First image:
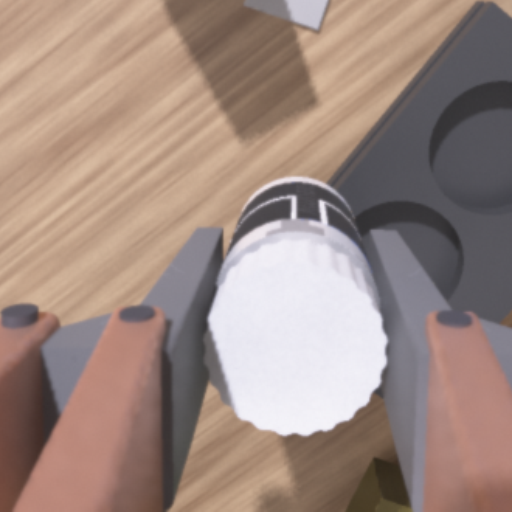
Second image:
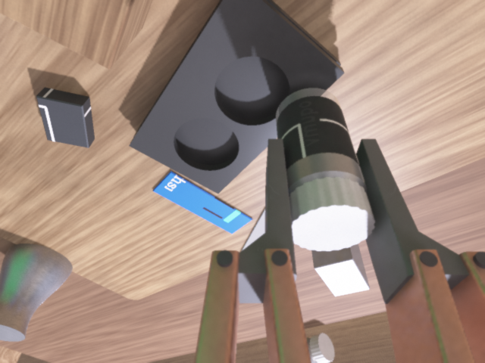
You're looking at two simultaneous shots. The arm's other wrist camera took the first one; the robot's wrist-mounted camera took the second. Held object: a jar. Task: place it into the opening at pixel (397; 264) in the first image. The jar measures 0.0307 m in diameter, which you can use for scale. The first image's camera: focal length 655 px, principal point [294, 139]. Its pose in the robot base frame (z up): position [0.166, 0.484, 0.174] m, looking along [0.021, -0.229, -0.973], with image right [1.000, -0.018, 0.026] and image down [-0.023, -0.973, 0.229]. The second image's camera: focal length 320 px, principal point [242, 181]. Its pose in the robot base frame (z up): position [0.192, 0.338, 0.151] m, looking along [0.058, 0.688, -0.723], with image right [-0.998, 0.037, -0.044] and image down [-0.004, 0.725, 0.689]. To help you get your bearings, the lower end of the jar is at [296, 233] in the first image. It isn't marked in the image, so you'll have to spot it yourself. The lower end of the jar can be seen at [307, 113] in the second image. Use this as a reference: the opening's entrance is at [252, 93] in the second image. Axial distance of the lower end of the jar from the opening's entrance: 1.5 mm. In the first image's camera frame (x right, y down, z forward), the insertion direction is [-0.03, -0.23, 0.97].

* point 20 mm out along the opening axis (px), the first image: [412, 299]
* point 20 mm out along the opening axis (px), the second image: [250, 117]
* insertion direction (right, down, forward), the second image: [0.04, -0.69, 0.72]
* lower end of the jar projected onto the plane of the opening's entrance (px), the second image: [307, 111]
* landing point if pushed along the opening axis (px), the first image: [296, 231]
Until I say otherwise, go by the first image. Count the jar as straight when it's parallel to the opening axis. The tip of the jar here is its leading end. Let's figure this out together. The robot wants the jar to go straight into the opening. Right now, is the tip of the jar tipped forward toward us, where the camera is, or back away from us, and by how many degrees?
Back away from us, 6 degrees.
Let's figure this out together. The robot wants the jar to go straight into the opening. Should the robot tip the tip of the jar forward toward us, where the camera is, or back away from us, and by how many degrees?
Forward toward us, 6 degrees.
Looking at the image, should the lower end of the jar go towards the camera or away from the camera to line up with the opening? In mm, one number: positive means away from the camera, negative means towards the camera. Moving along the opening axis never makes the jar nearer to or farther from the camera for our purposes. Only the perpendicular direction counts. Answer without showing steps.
16
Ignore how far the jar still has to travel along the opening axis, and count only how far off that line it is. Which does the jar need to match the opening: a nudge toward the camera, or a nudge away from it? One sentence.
It needs a nudge away from the camera.
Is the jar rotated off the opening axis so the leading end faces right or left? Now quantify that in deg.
0°
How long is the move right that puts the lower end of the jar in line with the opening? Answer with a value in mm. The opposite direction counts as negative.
23
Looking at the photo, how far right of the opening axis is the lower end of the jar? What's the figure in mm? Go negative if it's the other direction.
-23
